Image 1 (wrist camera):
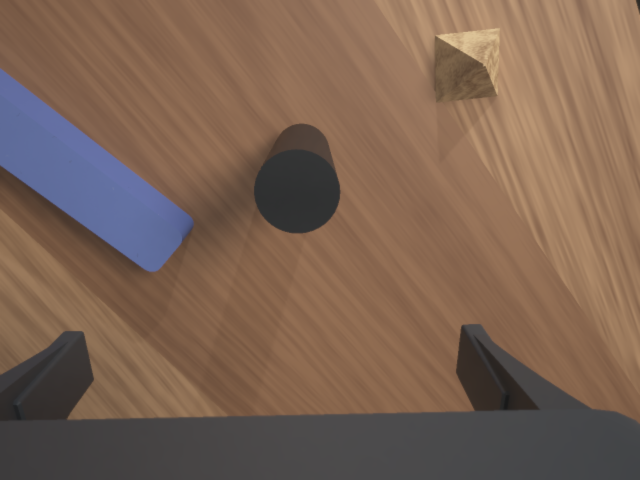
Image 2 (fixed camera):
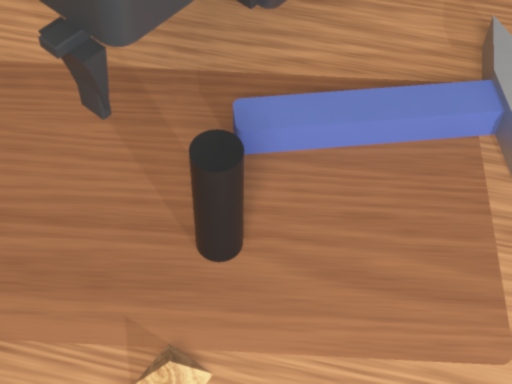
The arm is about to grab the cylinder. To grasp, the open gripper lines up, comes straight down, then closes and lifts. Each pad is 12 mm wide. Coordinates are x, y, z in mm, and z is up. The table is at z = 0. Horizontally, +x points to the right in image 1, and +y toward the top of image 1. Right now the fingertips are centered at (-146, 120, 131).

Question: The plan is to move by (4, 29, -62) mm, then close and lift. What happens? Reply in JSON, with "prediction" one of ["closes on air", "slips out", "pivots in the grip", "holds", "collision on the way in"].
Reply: {"prediction": "holds"}
